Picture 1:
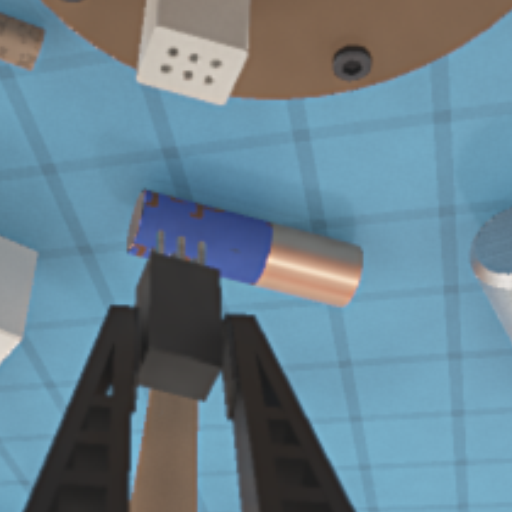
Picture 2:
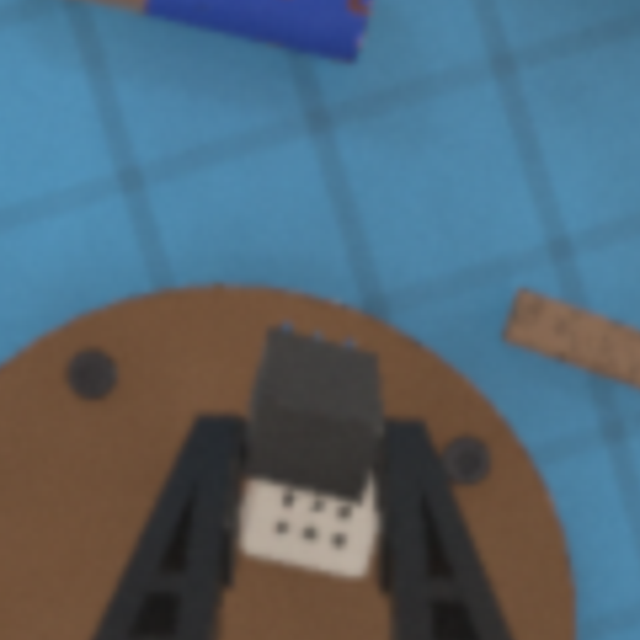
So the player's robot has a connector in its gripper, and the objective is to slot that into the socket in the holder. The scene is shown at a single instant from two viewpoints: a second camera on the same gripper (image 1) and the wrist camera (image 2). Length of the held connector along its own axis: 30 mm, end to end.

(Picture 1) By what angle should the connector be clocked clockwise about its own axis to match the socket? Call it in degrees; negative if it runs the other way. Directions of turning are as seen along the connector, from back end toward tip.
-1
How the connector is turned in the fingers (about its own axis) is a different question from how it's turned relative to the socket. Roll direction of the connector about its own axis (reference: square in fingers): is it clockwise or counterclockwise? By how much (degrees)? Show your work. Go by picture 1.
Across its tip, its midline runs from (154,241) to (200,253)
Square in the fingers, that would run from (153,245) to (201,249)
So it's rolled about 13° clockwise
Answer: clockwise, 13 degrees
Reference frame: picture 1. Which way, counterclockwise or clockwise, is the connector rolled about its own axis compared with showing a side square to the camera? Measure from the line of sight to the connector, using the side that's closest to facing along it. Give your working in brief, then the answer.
Across its tip, its midline runs from (154,241) to (200,253)
Square to the camera, that would run from (153,247) to (201,247)
So it's rolled about 19° clockwise
Answer: clockwise
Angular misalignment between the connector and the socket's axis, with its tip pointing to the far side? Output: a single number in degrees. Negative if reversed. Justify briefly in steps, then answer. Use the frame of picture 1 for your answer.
Tip at (177,247)
30 mm back along its center line: (177,374)
If it were straight, that would be at (163,401)
The difference has a component of 23.4 px to the near side
At about 3.73 px/mm, that's 23.4 / 3.73 = 6.3 mm
Its back end leans asin(6.3 / 30) = 12° that way, so its tip points to the far side
Answer: 12
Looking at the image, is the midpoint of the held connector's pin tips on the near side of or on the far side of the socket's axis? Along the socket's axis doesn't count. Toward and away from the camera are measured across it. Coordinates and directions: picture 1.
far side
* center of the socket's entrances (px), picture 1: (190,67)
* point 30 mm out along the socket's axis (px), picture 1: (177,210)
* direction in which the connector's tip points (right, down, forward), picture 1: [0.05, -0.71, 0.71]
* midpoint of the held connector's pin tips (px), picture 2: (313,352)
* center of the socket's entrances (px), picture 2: (313,520)
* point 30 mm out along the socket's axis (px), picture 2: (327,577)
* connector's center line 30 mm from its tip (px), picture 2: (311,451)
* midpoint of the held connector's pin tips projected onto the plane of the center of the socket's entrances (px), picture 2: (306,338)
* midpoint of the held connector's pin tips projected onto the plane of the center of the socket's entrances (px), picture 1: (185,167)
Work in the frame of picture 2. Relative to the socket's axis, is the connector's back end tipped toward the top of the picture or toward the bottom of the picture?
down
